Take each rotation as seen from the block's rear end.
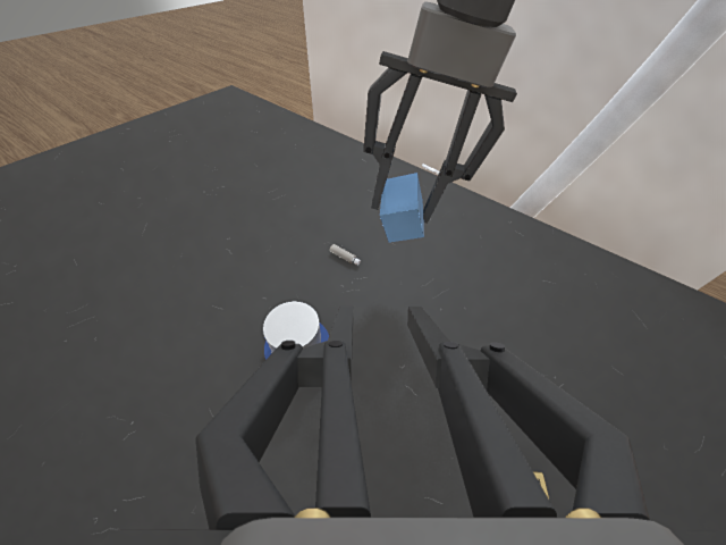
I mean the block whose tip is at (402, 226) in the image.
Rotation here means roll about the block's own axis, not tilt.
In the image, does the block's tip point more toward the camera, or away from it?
toward
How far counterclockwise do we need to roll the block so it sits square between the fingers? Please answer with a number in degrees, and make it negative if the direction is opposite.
28
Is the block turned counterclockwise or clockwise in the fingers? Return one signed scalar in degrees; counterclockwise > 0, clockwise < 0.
-28
